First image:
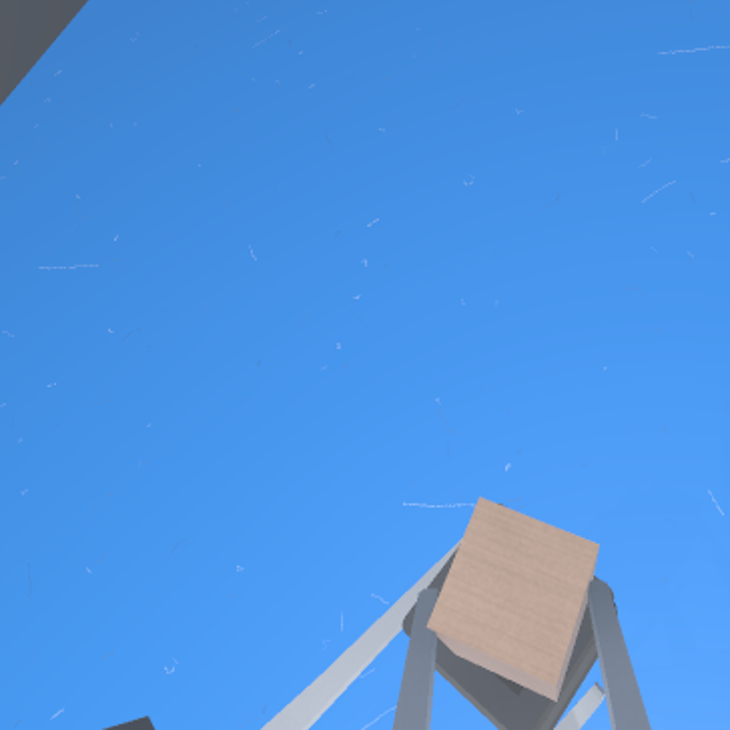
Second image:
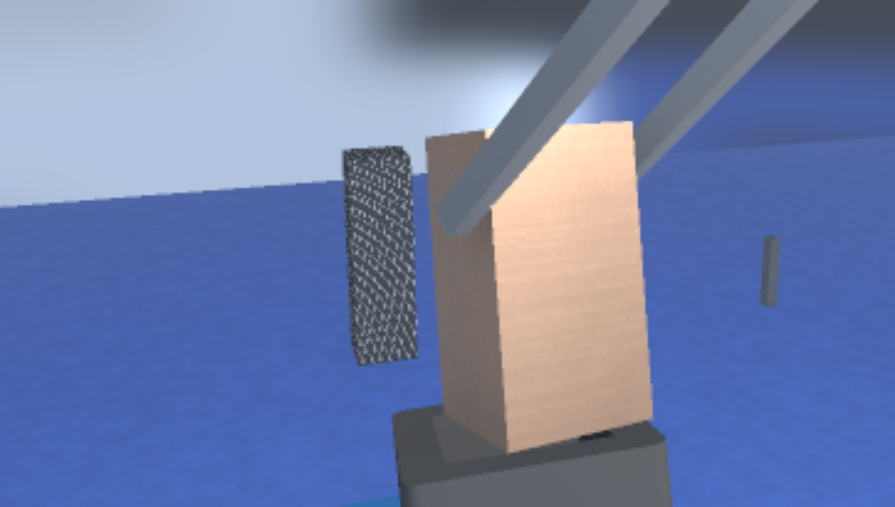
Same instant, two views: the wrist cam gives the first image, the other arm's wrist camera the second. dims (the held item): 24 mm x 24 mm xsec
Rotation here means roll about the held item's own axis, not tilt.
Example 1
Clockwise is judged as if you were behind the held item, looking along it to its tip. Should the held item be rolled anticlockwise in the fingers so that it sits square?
Yes

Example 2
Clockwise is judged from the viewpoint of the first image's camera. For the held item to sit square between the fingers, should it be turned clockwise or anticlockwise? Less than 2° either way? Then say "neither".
Anticlockwise

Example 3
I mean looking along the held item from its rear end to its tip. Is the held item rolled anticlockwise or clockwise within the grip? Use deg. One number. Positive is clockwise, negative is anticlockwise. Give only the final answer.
25
